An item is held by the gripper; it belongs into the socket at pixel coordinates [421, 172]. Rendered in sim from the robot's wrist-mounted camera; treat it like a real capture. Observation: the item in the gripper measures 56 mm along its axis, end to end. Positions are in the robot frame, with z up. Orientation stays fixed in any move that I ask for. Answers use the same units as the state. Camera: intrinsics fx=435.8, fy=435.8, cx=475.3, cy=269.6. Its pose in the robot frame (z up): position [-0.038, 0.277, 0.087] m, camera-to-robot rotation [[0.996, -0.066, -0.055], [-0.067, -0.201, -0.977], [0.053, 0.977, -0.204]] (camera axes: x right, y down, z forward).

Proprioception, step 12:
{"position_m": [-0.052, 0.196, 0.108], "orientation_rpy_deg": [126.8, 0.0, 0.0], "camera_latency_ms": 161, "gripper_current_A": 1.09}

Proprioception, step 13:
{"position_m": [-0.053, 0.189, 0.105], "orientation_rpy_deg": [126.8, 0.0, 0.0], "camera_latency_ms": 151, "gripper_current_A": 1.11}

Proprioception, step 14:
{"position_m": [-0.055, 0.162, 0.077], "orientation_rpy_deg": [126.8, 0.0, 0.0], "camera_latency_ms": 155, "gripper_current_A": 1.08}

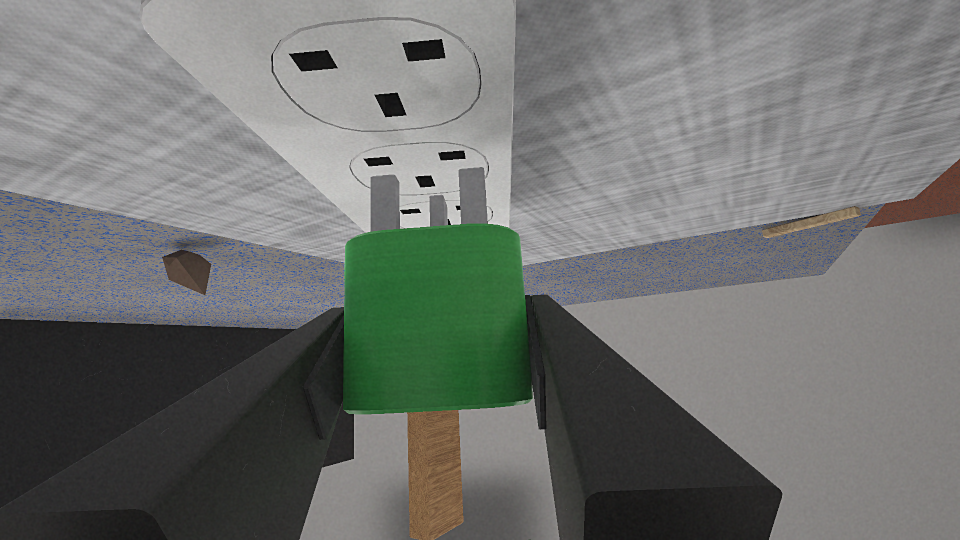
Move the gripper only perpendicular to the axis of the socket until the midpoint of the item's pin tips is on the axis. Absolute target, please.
[-0.061, 0.145, 0.077]
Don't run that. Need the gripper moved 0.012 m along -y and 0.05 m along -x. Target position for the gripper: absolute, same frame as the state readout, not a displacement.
[-0.105, 0.150, 0.077]
